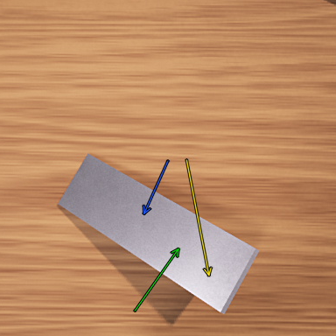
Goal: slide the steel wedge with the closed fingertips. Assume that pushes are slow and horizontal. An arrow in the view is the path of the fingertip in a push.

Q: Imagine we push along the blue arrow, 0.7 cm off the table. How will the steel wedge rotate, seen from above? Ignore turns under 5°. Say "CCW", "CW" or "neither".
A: CCW
